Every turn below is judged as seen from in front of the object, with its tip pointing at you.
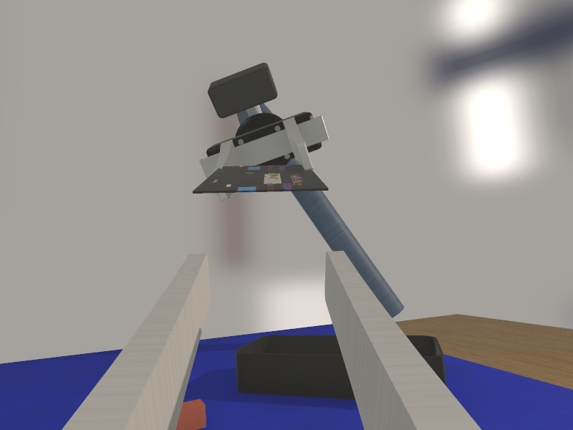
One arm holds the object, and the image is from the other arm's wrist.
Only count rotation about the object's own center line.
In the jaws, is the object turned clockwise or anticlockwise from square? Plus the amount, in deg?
clockwise, 19°
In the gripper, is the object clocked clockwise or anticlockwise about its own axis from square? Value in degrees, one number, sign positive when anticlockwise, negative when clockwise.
-19
